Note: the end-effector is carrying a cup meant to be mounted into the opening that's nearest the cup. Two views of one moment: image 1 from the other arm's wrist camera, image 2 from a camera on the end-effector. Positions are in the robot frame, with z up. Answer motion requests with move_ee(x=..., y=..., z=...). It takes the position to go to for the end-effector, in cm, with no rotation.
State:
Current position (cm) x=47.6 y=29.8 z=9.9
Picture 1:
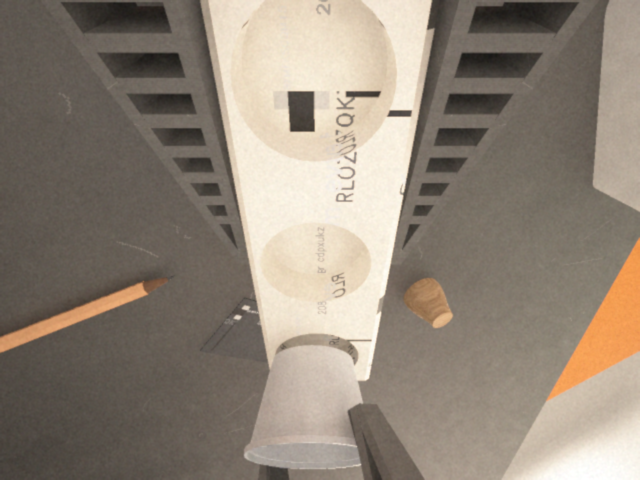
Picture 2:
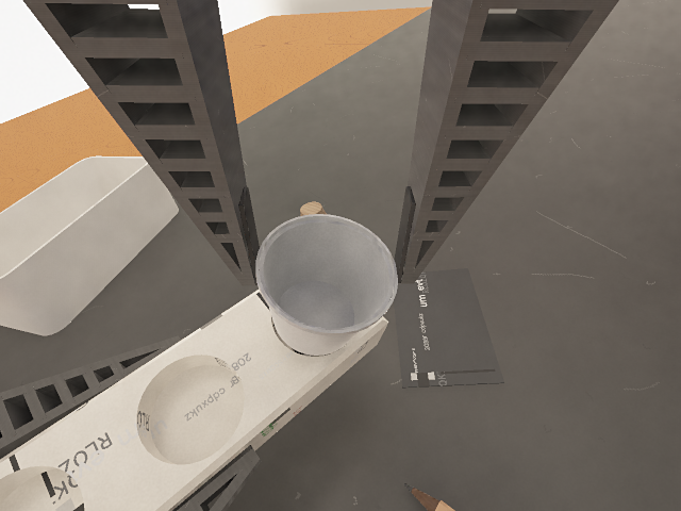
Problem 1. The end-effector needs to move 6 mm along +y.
move_ee(x=47.6, y=30.4, z=9.9)
